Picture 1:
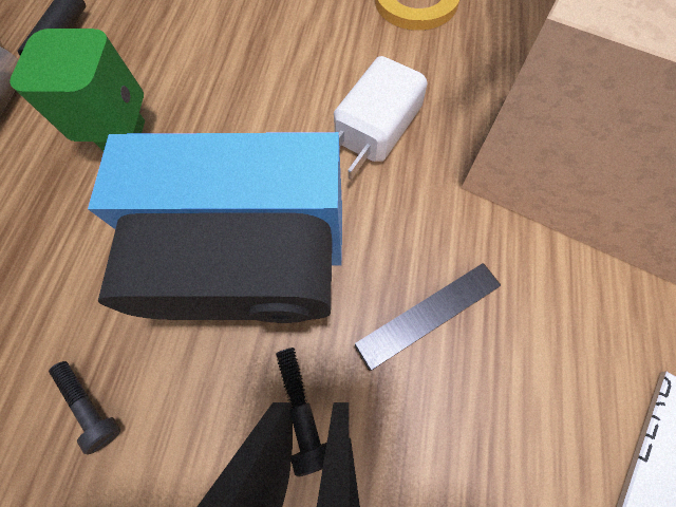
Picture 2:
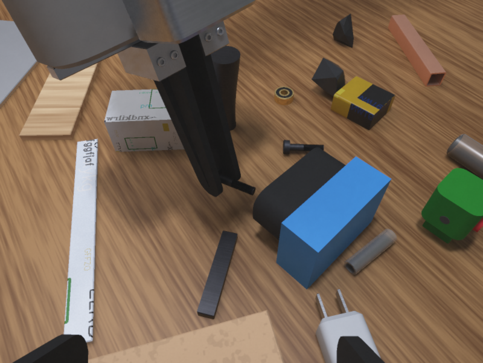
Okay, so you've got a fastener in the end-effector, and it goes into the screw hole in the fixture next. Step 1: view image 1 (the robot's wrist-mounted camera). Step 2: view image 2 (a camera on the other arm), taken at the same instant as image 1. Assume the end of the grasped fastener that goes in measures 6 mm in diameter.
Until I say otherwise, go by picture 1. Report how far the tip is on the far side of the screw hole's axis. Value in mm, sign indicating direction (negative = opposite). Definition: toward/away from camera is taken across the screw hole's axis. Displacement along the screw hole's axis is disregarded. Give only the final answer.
0.8
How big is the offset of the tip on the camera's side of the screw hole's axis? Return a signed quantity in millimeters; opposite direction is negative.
-0.8
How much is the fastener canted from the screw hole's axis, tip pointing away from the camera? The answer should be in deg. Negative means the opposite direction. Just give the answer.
3
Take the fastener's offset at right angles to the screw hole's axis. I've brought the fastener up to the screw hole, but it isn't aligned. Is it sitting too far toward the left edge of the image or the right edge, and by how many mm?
The right edge, 2.2 mm
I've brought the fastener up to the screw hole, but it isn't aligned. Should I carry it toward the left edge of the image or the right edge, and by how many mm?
The left edge, 2.2 mm
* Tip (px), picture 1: [284, 350]
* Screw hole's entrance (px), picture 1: [279, 317]
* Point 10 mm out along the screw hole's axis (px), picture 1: [277, 351]
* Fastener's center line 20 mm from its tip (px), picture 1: [303, 422]
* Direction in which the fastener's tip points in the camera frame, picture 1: [-0.31, -0.88, 0.36]
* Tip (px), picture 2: [253, 191]
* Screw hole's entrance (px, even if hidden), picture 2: [266, 196]
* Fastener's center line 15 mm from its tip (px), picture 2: [233, 183]
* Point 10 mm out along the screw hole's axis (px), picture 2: [255, 188]
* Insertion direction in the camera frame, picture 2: [0.70, 0.56, -0.45]
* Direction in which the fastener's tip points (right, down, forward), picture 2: [0.89, 0.35, -0.29]
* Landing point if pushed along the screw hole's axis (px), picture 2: [264, 199]
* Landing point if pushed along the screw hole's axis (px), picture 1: [286, 318]
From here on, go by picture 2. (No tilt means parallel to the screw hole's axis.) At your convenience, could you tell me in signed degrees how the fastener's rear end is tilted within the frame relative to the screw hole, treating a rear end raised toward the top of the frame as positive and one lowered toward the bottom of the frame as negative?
-16°
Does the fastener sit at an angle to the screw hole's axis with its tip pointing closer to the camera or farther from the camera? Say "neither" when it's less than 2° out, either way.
Farther
